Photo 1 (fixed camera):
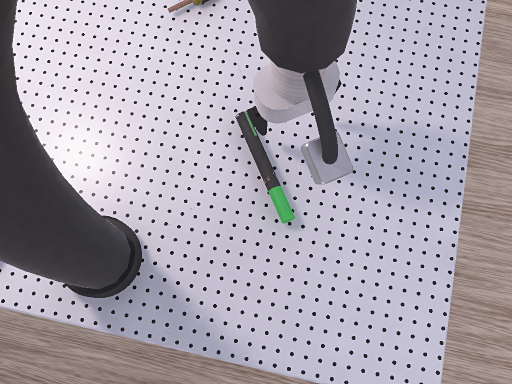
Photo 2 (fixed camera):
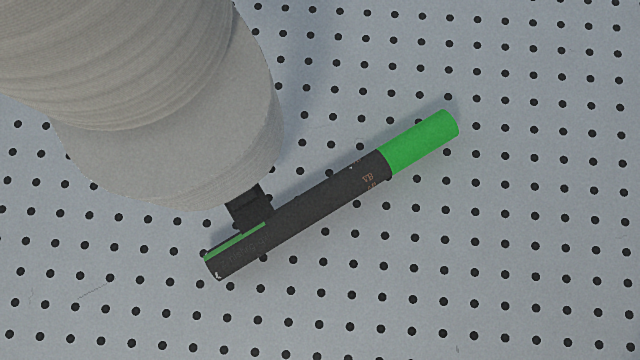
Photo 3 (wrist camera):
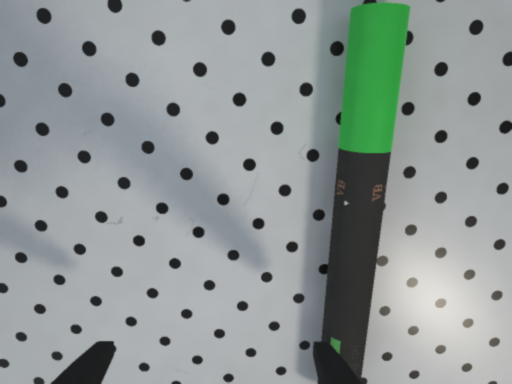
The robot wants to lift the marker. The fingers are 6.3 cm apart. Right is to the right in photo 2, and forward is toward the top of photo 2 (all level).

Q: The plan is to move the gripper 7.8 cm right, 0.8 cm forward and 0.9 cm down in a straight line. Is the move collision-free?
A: Yes.
